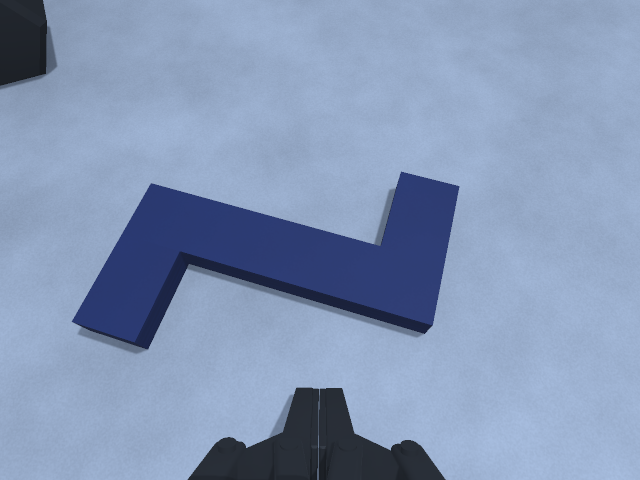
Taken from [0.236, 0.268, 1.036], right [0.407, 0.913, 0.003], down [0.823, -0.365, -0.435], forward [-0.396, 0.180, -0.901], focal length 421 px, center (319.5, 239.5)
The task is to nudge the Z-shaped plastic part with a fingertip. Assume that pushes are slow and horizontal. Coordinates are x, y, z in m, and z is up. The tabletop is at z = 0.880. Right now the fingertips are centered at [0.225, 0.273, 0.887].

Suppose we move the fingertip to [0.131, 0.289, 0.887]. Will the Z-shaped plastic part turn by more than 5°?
Yes

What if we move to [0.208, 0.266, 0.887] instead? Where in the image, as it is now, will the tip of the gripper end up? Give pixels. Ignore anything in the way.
[280, 363]
